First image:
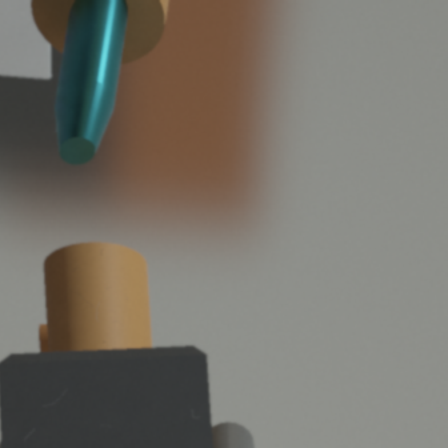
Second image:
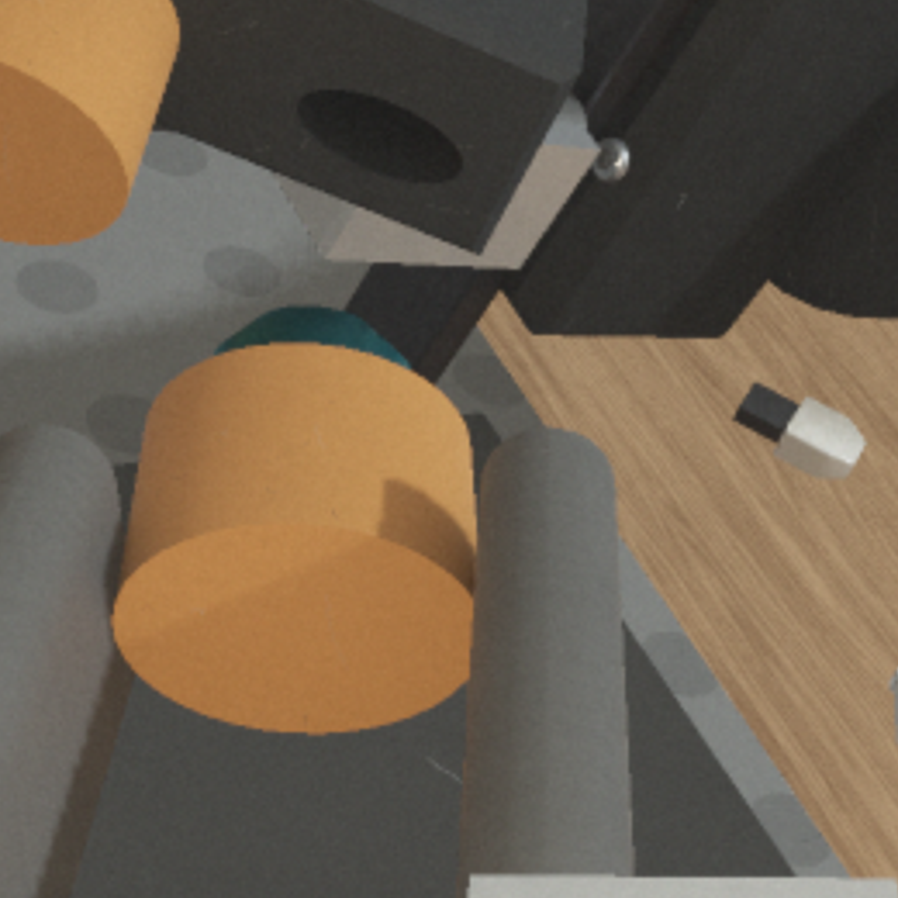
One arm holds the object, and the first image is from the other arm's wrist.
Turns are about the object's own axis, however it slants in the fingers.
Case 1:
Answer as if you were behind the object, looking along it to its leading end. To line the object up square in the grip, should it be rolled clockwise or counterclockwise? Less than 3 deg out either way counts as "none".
counterclockwise
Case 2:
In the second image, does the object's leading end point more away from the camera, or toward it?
away
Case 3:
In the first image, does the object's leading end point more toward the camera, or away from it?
toward
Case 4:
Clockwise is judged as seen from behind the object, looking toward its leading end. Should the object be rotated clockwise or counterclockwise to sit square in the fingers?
counterclockwise
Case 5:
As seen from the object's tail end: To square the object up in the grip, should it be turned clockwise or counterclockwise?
counterclockwise
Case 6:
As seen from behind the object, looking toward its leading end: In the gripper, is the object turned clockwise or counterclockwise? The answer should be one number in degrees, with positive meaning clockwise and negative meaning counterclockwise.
8
